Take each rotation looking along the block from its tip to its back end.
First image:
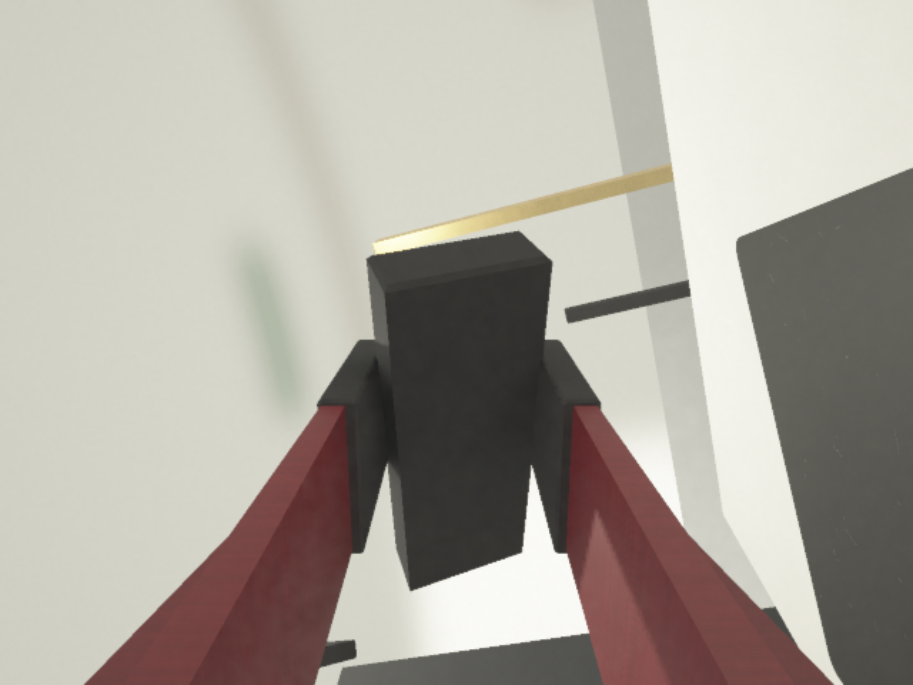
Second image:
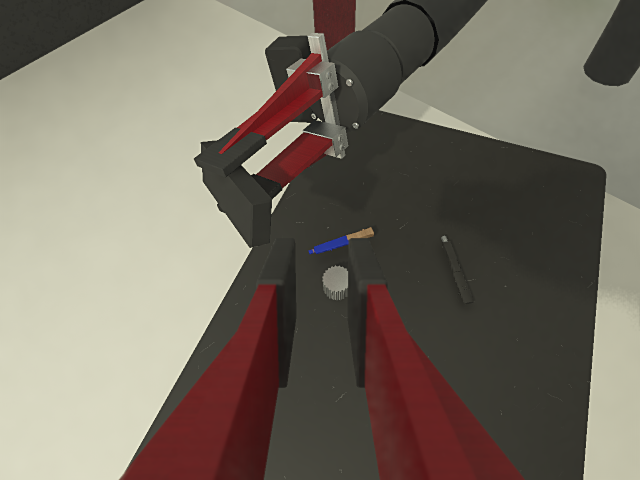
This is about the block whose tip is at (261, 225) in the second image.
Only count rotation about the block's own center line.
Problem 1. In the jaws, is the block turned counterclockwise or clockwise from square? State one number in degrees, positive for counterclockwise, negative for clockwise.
-21
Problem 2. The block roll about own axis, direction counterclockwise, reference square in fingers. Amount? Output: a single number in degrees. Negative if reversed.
-21
